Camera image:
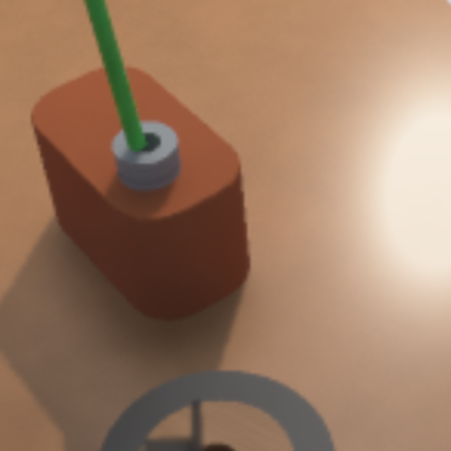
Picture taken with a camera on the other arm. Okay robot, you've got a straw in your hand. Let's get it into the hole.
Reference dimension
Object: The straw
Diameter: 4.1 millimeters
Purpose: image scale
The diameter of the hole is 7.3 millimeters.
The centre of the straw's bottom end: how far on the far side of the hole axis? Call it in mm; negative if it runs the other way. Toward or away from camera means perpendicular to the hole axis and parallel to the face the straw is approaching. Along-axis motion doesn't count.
-0.8

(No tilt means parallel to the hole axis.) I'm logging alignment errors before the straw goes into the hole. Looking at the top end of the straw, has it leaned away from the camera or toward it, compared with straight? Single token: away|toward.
away

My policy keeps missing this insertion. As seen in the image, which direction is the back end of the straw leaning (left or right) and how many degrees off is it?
Left, 5 degrees

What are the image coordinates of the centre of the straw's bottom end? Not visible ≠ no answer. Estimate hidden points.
(137, 145)

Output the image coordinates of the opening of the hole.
(144, 142)

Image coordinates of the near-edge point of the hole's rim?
(146, 153)

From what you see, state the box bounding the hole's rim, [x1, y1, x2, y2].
[128, 132, 161, 153]

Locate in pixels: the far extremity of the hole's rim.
(143, 132)

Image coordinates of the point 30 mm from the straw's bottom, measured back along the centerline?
(102, 28)

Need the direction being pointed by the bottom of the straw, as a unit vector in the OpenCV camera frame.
[0.17, 0.69, 0.71]

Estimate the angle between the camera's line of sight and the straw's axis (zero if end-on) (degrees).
55°

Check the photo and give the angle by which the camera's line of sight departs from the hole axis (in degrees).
51°

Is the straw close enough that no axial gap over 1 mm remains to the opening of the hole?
yes

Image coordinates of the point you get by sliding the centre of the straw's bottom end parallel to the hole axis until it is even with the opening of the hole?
(137, 146)
